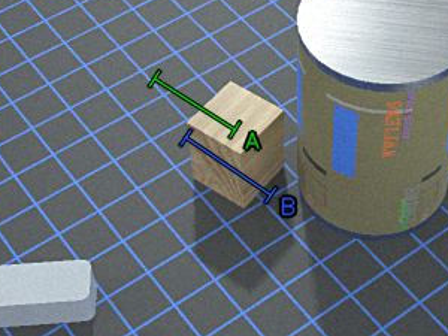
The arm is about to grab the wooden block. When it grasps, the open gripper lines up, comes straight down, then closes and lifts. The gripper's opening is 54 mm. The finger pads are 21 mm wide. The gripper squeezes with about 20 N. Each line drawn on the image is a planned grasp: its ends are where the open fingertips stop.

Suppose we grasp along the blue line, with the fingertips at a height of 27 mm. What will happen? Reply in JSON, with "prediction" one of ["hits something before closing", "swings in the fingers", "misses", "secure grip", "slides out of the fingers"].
{"prediction": "secure grip"}
